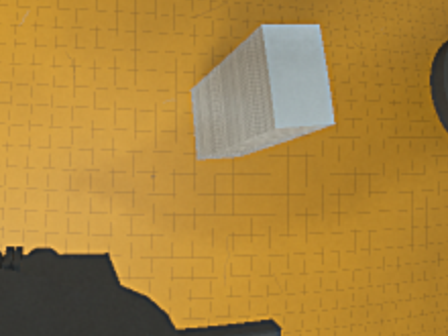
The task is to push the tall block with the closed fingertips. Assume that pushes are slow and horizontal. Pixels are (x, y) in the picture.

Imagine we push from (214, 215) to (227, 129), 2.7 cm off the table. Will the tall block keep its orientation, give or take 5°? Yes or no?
Yes

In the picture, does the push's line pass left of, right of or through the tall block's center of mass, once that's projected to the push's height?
Through it

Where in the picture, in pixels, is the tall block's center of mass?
(249, 103)
